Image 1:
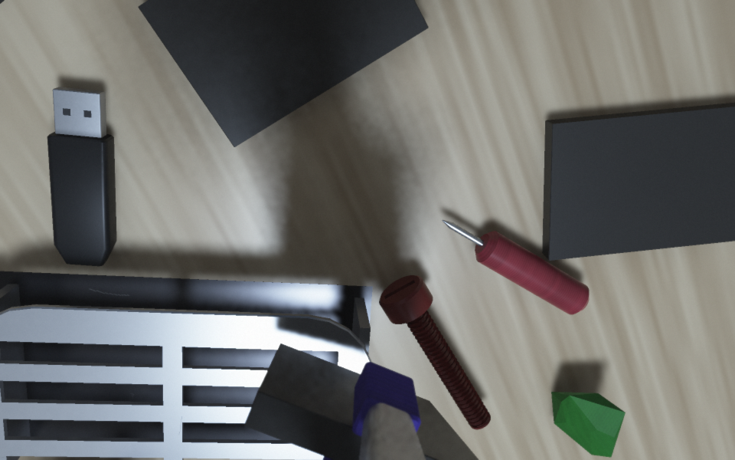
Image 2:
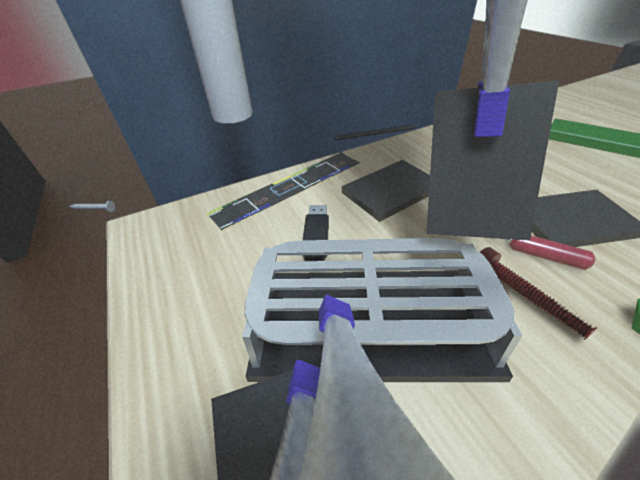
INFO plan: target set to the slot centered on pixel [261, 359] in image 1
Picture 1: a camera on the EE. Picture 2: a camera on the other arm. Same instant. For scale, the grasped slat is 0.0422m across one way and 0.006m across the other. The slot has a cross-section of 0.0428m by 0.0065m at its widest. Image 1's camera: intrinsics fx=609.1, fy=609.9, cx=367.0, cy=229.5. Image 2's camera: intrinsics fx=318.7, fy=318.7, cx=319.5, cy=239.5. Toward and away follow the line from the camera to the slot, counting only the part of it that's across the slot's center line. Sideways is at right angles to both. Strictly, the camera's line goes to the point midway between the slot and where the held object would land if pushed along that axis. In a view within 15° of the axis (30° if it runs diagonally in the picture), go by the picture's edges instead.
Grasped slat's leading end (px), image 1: [351, 382]
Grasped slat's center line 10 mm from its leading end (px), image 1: [353, 390]
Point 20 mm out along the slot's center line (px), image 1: [254, 397]
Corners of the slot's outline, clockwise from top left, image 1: [182, 346], [338, 351], [337, 372], [182, 368]
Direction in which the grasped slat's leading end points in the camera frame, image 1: [-0.08, 0.06, 0.99]
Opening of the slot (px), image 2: [417, 255]
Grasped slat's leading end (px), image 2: [475, 235]
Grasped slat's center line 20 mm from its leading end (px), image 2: [480, 192]
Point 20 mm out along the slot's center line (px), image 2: [424, 221]
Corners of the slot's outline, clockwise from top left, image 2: [372, 251], [460, 249], [464, 258], [373, 260]
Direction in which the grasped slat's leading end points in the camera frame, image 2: [0.06, 0.94, 0.35]
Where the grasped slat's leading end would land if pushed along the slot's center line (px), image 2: [468, 253]
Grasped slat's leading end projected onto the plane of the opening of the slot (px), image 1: [348, 361]
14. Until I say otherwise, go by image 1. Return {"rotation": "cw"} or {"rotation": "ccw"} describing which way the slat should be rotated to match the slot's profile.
{"rotation": "ccw"}
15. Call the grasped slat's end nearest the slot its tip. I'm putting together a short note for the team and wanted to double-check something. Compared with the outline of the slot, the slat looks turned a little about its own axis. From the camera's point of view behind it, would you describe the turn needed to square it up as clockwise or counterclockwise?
Counterclockwise
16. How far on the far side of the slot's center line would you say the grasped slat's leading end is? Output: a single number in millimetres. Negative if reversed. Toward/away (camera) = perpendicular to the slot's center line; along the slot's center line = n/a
0.5
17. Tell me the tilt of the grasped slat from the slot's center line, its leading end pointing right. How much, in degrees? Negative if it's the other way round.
1
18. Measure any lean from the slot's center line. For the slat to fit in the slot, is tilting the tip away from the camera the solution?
No
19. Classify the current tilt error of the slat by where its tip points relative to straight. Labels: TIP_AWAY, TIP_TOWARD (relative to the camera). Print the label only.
TIP_AWAY
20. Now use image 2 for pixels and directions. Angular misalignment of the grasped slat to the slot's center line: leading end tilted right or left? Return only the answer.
Right
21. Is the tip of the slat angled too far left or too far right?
Too far right
